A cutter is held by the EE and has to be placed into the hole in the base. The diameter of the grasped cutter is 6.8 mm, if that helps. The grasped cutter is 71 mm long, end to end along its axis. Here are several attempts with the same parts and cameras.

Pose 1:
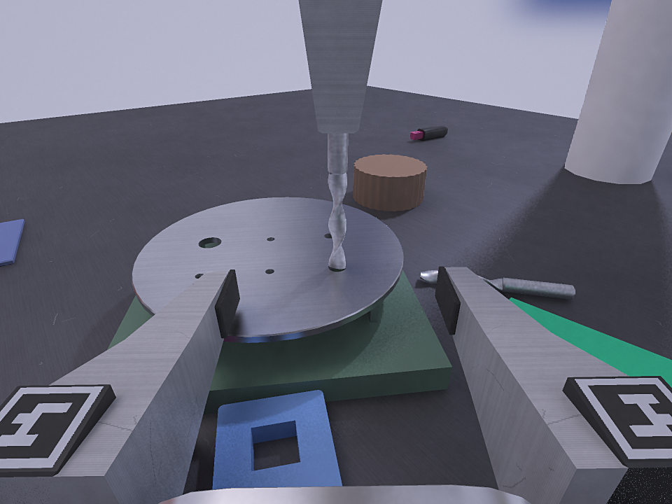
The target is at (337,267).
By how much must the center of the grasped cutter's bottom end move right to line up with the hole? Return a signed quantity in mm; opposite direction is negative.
0.0
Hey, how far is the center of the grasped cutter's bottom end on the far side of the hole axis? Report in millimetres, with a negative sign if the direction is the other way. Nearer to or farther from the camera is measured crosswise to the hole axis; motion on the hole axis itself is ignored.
0.0
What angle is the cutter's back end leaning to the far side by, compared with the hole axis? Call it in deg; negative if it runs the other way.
0
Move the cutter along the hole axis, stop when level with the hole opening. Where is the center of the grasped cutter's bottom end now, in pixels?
(337,267)
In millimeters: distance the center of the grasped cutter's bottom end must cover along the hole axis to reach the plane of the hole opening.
0.2 mm

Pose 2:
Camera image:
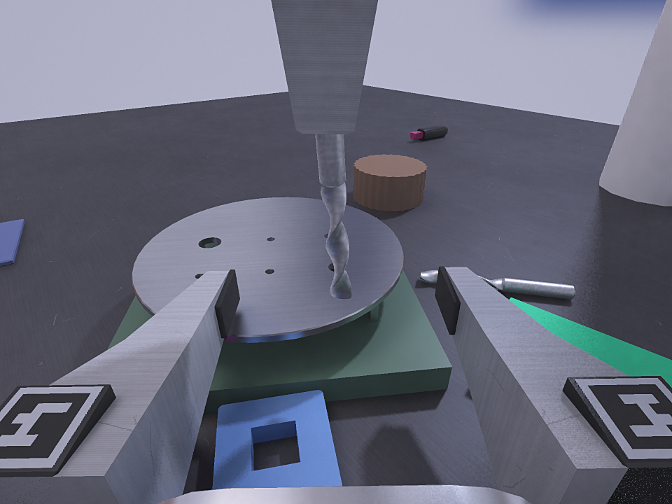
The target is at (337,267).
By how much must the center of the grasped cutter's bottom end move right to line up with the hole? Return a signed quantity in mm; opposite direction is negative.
-1.5
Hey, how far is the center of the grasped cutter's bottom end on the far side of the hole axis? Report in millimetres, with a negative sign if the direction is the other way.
-30.9
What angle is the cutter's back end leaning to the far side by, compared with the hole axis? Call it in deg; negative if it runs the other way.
-5
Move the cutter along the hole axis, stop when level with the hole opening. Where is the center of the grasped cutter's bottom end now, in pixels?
(340,317)
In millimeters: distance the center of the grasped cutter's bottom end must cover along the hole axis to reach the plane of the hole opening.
9.1 mm

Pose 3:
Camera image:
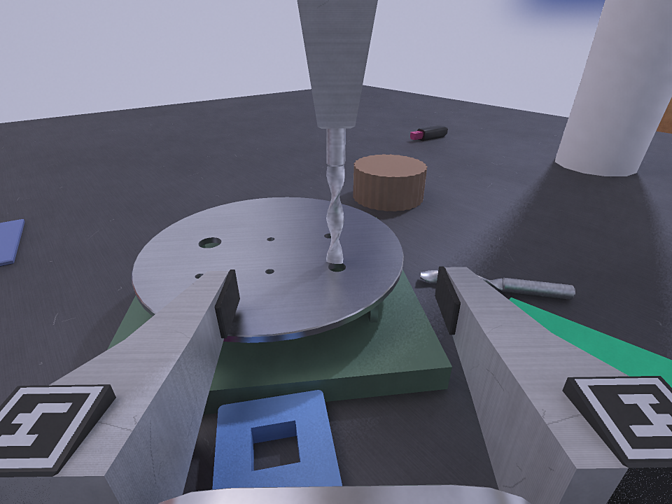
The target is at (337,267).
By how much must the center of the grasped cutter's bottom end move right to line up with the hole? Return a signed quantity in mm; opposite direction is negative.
1.0
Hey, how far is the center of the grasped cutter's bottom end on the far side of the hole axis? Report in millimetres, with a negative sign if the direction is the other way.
3.1
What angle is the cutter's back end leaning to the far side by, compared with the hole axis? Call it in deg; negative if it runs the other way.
7
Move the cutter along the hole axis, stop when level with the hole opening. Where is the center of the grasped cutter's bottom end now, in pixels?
(334,262)
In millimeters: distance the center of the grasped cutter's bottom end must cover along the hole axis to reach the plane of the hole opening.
0.4 mm

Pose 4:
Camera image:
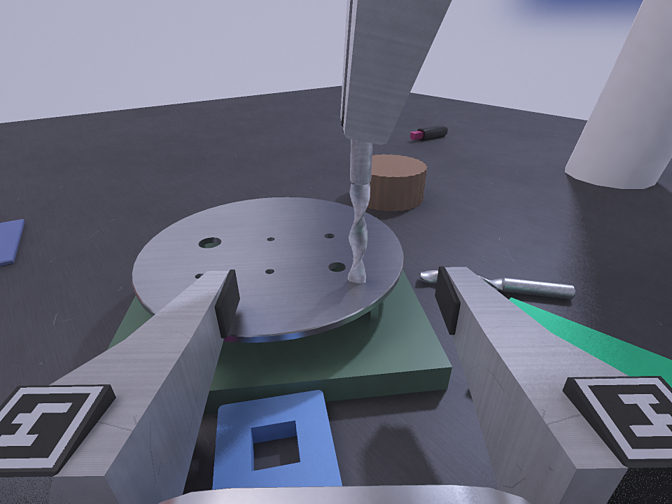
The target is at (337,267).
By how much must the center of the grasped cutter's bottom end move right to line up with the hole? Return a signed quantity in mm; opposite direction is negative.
-7.7
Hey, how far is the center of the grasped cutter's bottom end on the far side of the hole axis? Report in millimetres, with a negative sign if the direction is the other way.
-9.5
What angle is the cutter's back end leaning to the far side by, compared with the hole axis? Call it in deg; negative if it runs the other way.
0
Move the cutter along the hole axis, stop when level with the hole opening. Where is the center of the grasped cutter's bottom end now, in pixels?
(356,281)
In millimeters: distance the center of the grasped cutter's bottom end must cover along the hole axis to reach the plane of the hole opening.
0.1 mm

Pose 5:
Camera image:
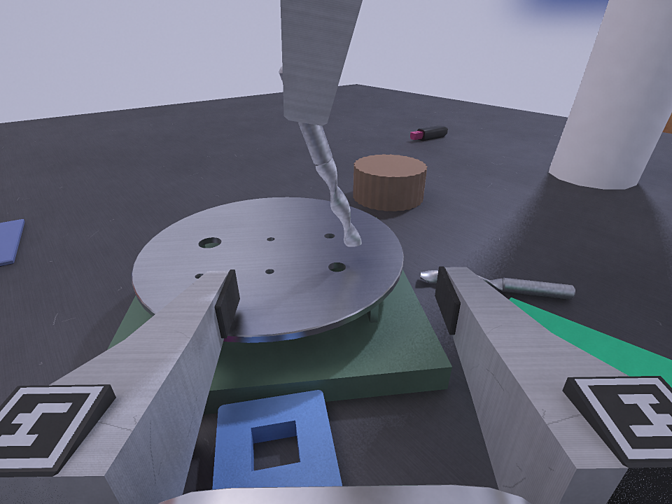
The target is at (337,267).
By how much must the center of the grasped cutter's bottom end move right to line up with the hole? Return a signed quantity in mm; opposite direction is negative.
-6.6
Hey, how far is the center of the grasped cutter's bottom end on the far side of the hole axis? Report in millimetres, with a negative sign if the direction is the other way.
6.7
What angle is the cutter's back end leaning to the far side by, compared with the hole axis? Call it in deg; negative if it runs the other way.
-11
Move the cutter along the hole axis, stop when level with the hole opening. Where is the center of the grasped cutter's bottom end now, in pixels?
(353,258)
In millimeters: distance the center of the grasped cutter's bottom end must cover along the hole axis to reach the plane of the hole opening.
6.8 mm

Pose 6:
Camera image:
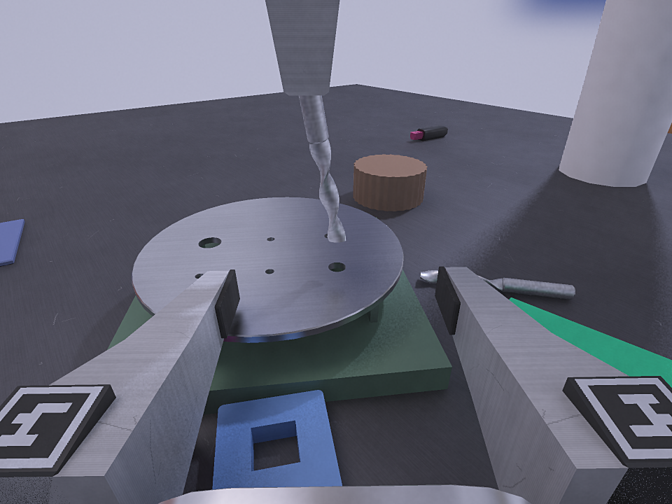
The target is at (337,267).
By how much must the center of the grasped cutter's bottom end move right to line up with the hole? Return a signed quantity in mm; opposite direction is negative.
0.0
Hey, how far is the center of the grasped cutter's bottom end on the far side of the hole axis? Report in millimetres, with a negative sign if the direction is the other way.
-1.2
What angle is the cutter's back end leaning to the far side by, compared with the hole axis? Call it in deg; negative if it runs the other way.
-5
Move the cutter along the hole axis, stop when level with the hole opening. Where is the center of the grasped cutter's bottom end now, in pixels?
(337,268)
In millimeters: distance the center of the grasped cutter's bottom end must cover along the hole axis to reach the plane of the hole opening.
12.8 mm
